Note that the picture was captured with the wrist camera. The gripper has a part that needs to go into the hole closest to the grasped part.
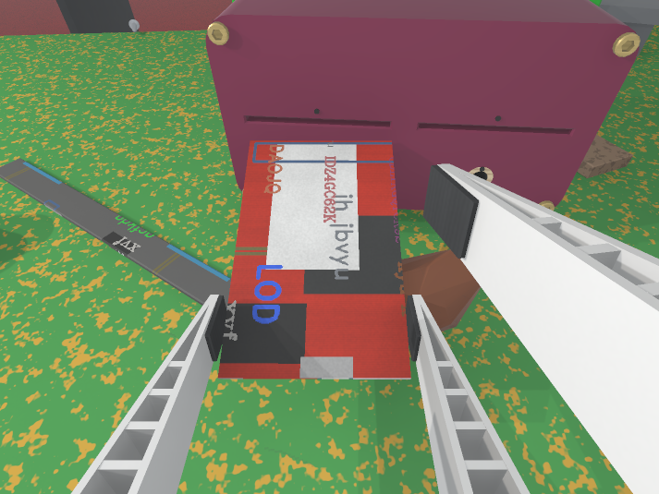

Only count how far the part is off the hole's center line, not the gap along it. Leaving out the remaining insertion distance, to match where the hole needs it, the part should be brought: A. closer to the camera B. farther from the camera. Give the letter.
A
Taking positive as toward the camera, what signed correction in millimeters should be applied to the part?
+5.3 mm
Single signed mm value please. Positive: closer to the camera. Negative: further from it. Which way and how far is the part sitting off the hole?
-5.3
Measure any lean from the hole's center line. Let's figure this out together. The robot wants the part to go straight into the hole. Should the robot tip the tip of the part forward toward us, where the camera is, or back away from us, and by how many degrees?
Back away from us, 17.1 degrees.
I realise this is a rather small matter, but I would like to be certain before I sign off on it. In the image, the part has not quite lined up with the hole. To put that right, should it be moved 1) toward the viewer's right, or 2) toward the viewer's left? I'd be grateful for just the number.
2
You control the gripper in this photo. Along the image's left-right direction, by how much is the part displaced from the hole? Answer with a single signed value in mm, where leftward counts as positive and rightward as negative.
-3.0 mm
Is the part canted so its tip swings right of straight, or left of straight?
Left
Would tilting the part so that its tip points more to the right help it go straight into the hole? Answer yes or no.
yes
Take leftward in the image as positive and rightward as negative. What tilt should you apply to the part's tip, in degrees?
-8.6°
